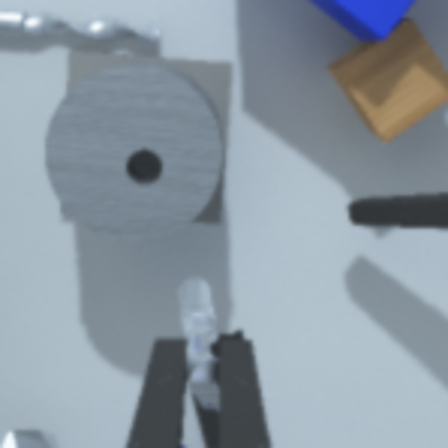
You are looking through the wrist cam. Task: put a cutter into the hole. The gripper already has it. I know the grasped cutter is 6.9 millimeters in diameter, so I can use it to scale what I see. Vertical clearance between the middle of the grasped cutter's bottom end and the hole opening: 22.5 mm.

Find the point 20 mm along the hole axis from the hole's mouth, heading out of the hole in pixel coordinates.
(138, 177)
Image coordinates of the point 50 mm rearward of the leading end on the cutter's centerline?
(202, 361)
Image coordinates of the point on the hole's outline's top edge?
(144, 149)
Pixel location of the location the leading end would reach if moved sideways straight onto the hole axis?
(137, 178)
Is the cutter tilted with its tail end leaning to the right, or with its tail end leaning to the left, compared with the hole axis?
Right
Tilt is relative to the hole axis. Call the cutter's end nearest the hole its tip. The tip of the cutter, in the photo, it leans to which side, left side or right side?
left
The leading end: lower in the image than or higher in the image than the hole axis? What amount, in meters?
Lower, 0.025 m
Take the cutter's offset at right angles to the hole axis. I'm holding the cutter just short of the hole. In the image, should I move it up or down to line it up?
up
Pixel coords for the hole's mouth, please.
(144, 167)
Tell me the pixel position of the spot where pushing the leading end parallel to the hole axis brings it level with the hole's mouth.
(196, 271)
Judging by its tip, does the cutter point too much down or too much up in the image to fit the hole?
up
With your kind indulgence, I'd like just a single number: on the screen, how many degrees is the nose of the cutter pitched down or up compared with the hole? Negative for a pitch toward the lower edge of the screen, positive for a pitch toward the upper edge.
+2°
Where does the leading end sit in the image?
(194, 291)
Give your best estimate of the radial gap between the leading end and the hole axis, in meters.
0.028 m
